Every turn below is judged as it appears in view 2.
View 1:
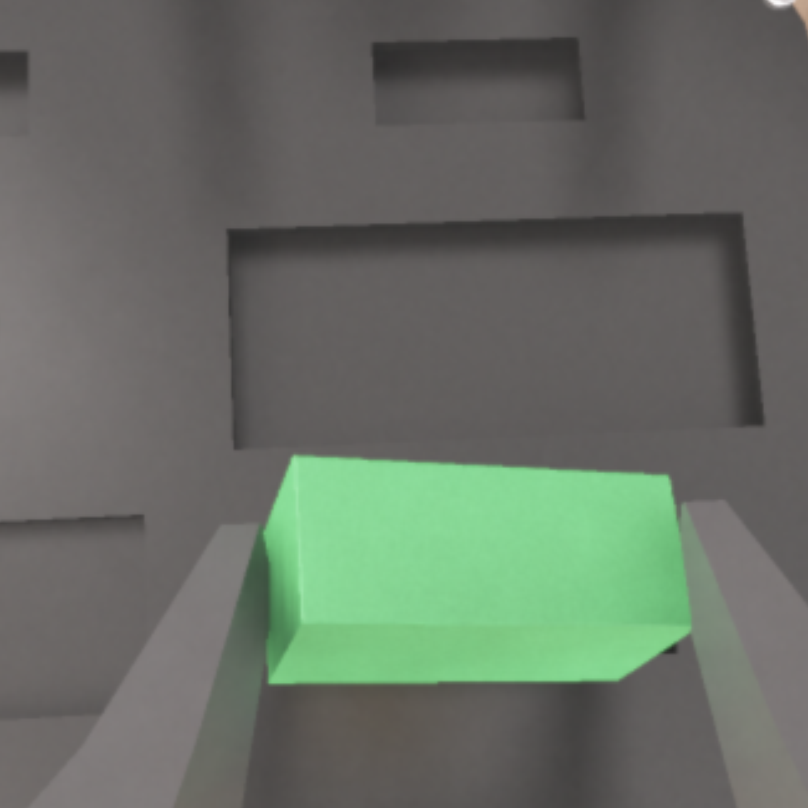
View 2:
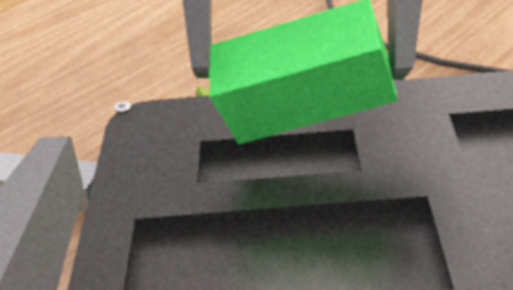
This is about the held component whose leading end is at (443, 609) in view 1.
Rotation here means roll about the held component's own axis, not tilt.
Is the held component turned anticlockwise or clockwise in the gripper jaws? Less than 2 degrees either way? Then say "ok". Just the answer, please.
Anticlockwise
